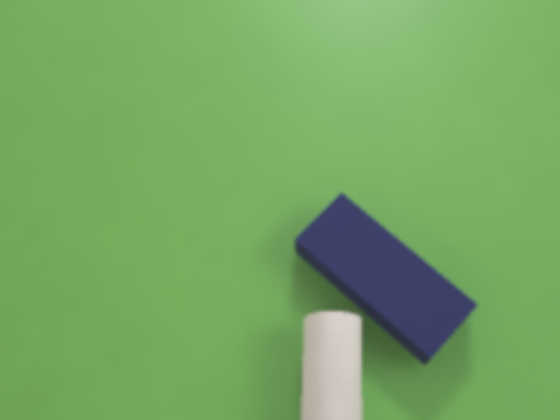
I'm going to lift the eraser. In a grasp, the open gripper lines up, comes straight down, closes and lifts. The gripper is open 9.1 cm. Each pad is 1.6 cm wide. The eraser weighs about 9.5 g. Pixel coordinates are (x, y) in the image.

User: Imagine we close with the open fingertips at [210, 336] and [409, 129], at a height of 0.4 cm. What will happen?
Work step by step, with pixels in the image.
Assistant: Way in: clear.
The fingers overlap it by 0.7 cm from their tips.
Width at the pads: 2.0 cm
Once gripped, the pads press on it head-on.
Weight: about 9.5 g
Center of mass: [382, 277], 2.3 cm horizontally from the middle of where it's gripped
The pads can hold that.
Answer: It's held firmly, and lifts cleanly.
